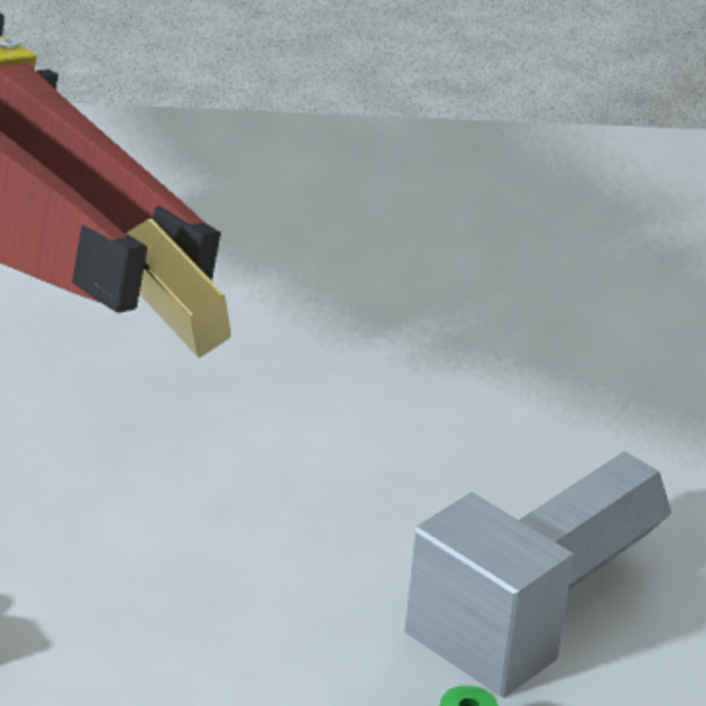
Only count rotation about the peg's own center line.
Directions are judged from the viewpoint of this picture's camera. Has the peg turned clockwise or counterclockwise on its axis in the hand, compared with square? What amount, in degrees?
counterclockwise, 30°
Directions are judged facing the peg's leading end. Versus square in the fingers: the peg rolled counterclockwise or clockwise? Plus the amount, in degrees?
counterclockwise, 30°
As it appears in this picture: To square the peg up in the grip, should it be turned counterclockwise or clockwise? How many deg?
clockwise, 30°
